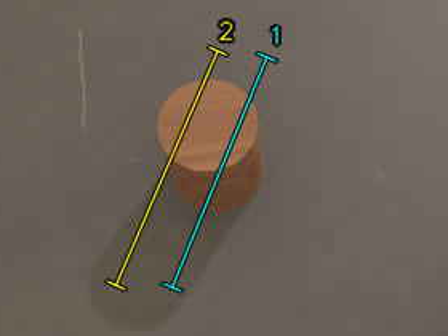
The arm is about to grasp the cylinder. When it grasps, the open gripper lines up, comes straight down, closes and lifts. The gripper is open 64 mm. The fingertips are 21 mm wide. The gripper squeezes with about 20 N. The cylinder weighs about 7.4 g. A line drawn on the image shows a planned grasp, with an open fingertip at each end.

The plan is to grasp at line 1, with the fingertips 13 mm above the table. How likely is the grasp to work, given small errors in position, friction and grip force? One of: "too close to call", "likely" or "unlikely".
likely
